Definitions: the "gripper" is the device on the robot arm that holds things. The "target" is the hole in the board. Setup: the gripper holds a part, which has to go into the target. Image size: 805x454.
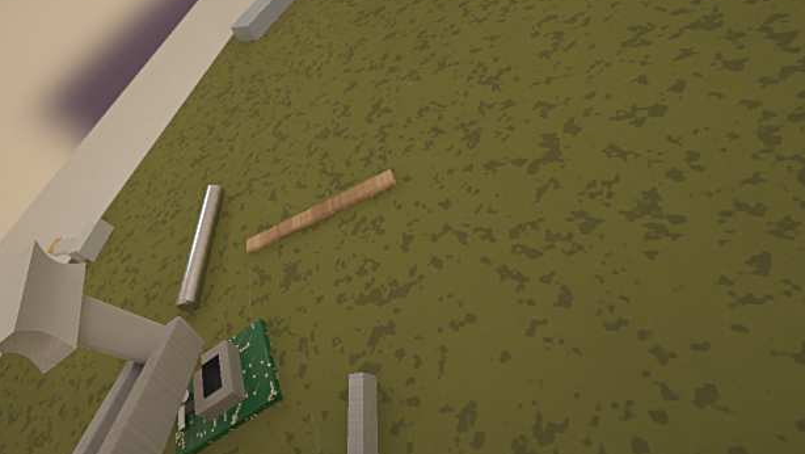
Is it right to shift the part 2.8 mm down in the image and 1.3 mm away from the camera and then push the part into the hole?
Not yet. Tilt the part's rear end 6 degrees up in the image and 2 degrees away from the camera, pivoting on its leading end. Twist it 2 degrees counterclockwise, as seen from its rear end. Then make that move, and slide it straight in.
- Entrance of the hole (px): (211, 375)
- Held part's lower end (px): (193, 357)
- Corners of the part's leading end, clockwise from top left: (185, 347), (198, 338), (202, 368), (188, 377)
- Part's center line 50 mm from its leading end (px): (65, 313)
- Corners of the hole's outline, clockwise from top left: (201, 365), (218, 353), (222, 387), (203, 399)
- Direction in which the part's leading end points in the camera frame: [0.55, 0.49, 0.68]
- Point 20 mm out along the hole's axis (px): (173, 356)
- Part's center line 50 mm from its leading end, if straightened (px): (74, 295)
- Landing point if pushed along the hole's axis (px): (216, 369)
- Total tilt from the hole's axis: 7 degrees
